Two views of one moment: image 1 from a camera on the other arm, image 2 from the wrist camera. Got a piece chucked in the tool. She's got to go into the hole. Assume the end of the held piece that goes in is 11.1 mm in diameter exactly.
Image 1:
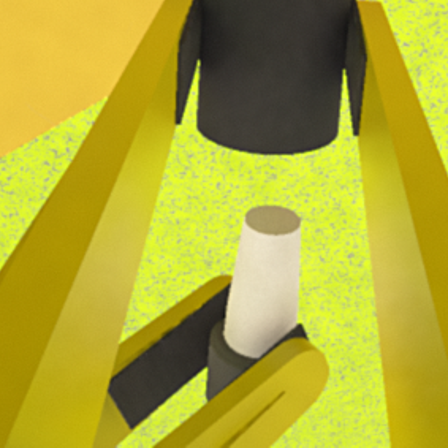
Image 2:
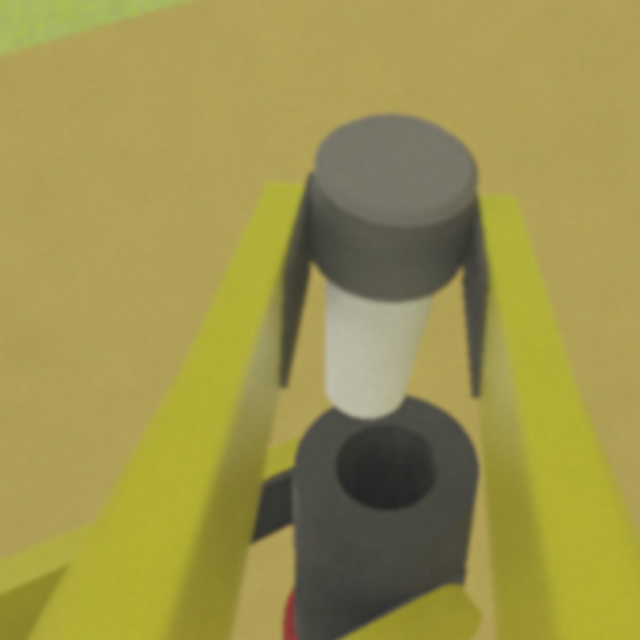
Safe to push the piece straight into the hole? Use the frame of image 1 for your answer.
Not yet. Swing the piece's tail end 3 degrees toward the viewer, pivoting on its tip. Move the piece 1.8 mm to the left and 2.3 mm away from the viewer. Then slide it straight in.
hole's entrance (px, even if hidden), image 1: (267, 125)
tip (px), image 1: (272, 219)
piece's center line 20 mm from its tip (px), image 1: (260, 330)
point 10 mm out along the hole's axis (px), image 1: (263, 186)
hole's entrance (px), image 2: (387, 466)
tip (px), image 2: (365, 385)
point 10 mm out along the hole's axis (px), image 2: (390, 412)
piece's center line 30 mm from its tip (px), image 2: (395, 183)
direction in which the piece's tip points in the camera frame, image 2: [-0.14, 0.75, 0.65]
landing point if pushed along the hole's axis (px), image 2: (361, 464)
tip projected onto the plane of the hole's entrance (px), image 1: (279, 132)
